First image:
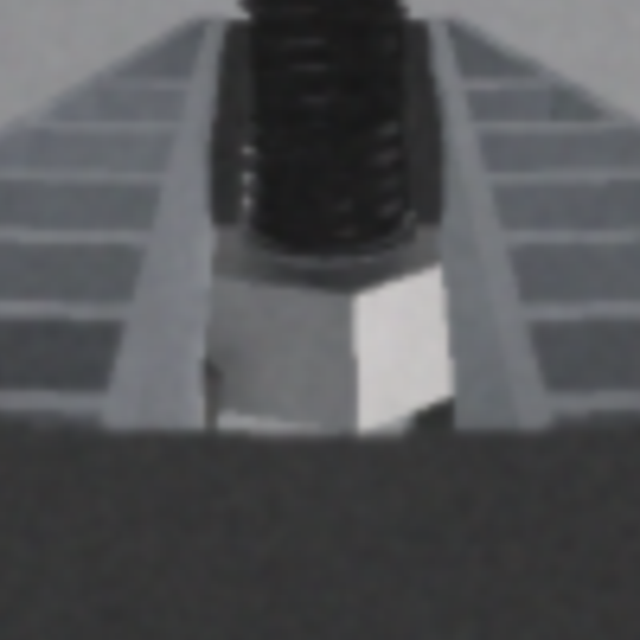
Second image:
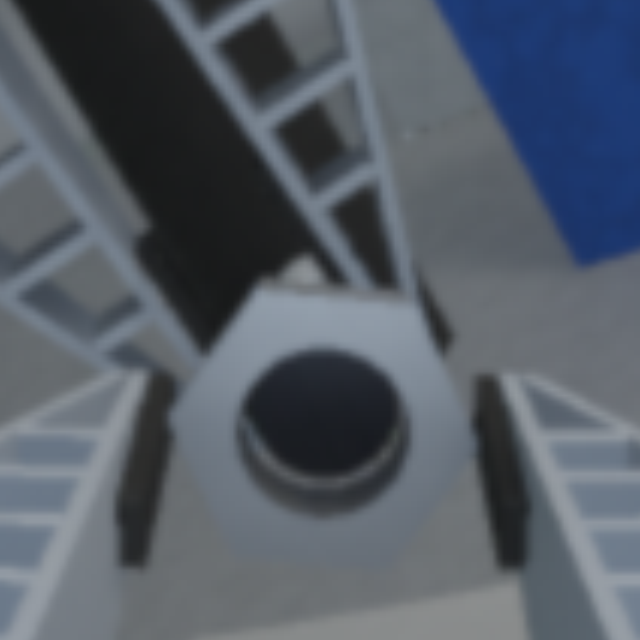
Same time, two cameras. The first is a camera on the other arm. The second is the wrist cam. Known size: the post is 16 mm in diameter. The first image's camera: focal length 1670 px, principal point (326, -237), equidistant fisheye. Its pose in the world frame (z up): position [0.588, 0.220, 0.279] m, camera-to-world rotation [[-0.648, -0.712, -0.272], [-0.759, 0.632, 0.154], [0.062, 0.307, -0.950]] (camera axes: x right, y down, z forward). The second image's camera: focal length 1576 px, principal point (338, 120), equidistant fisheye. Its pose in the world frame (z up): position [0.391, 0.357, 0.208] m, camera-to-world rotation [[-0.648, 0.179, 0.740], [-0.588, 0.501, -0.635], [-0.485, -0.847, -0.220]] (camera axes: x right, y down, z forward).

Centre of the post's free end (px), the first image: (329, 232)
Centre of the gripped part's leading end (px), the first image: (328, 233)
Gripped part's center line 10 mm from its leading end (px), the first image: (330, 330)
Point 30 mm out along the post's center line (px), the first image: (337, 508)
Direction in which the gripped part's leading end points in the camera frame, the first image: [-0.03, -1.00, -0.08]
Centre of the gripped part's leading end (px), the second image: (323, 409)
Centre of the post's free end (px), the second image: (324, 407)
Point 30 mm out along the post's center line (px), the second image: (324, 467)
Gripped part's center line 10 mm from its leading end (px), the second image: (323, 426)
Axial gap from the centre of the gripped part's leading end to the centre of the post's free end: 0.2 mm
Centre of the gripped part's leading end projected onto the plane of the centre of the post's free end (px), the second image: (323, 408)
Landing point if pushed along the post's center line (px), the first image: (327, 232)
